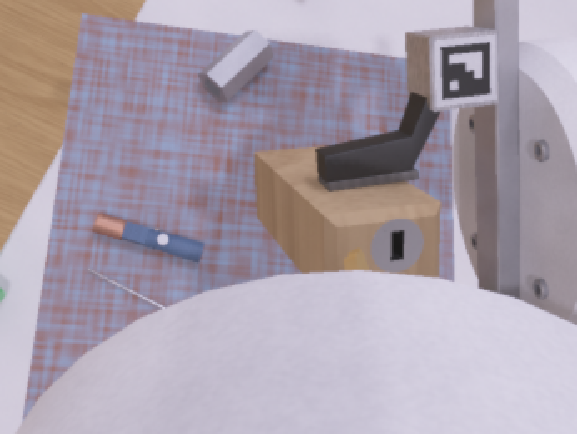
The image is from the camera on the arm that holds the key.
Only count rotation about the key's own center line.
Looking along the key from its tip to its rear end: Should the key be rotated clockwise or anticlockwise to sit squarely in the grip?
Anticlockwise
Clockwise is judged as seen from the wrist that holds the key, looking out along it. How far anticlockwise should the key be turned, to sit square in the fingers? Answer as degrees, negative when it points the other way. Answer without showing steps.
-28
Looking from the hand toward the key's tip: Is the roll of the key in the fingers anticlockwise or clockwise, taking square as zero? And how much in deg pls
28° anticlockwise
